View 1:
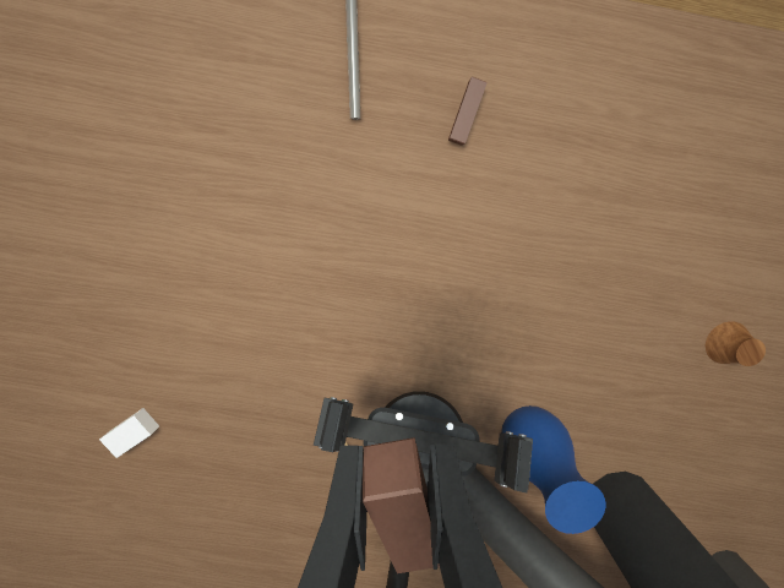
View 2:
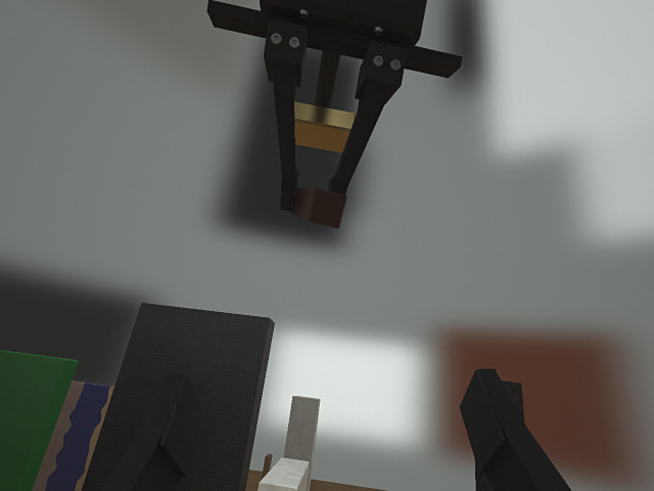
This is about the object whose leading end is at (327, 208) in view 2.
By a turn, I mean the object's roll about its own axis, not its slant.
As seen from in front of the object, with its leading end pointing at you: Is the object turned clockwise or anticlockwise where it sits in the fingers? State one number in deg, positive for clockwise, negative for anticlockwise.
5

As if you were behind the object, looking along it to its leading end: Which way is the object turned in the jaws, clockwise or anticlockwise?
anticlockwise
